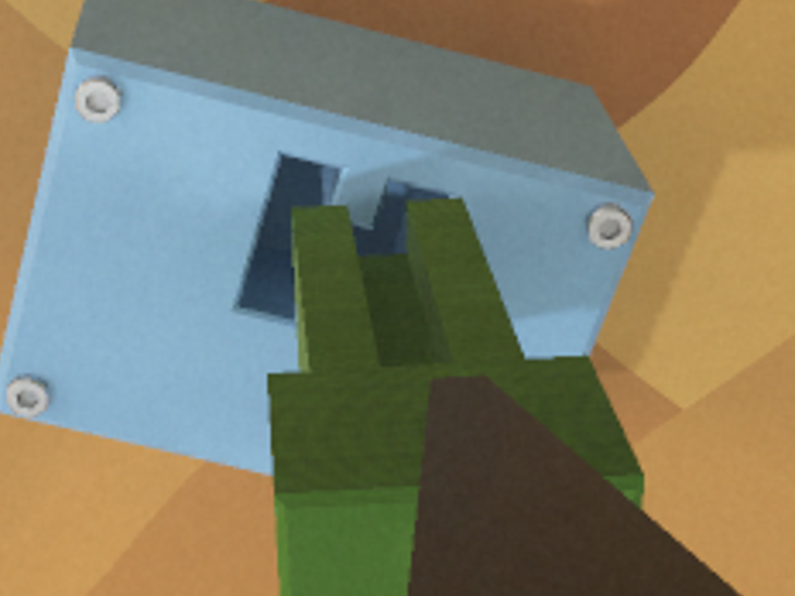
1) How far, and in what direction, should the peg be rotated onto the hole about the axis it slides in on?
18 degrees clockwise

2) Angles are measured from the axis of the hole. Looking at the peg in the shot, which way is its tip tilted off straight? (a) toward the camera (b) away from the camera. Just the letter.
b

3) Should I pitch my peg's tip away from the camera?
No.

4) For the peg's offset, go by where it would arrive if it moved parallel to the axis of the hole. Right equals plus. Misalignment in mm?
4.6 mm

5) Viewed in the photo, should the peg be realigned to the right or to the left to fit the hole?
Left

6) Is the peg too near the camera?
No

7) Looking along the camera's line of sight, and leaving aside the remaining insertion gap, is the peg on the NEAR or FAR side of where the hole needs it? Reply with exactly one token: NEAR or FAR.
FAR
